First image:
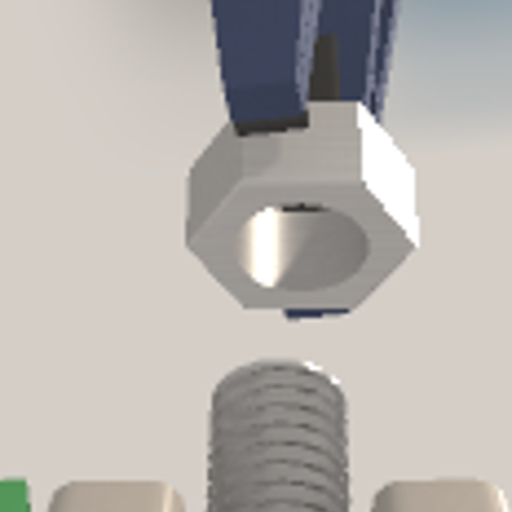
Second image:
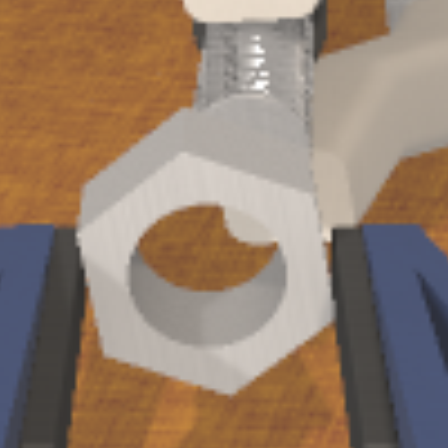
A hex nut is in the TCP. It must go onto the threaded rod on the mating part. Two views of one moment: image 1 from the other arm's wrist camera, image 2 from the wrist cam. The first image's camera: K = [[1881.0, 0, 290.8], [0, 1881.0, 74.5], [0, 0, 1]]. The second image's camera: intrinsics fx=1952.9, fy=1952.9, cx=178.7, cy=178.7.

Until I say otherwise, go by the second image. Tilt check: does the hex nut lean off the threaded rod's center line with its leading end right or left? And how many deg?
left, 2.9°
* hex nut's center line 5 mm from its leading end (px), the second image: (207, 254)
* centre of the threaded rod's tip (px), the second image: (249, 150)
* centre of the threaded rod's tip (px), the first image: (278, 399)

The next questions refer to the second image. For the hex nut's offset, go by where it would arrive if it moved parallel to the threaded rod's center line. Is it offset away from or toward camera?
Toward

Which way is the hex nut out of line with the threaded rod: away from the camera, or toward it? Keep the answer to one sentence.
It is out of line toward the camera.
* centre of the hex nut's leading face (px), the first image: (301, 248)
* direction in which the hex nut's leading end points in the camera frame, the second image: [0.01, -0.39, 0.92]

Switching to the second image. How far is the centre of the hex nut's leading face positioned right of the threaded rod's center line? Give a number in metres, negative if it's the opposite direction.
-0.0026
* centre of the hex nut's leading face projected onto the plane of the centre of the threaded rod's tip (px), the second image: (218, 133)
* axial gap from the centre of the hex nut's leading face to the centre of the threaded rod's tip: 0.0169 m
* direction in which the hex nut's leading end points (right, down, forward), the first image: [0.00, 0.70, -0.71]
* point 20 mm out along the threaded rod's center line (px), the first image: (277, 201)
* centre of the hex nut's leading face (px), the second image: (207, 224)
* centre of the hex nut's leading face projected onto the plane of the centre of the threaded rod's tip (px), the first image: (303, 419)
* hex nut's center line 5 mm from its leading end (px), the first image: (301, 201)
